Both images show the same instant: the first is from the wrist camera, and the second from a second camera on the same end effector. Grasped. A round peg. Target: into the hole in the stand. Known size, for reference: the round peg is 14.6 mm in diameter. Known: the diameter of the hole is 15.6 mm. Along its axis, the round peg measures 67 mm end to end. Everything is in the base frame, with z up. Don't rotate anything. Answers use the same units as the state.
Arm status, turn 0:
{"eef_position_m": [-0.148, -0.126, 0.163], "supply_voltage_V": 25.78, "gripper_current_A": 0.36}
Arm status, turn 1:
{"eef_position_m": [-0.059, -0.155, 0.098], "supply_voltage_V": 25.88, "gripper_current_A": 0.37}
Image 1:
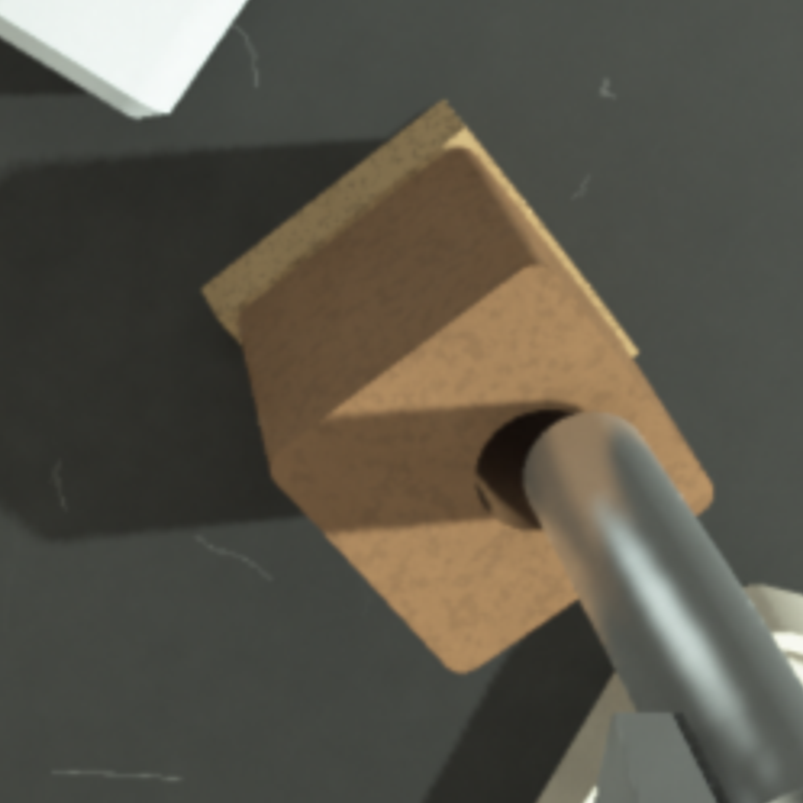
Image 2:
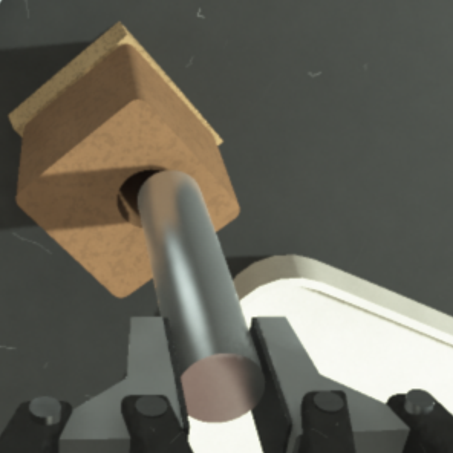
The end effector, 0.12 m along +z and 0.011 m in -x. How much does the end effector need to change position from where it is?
[-0.011, 0.000, 0.120]
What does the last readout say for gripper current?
0.37 A
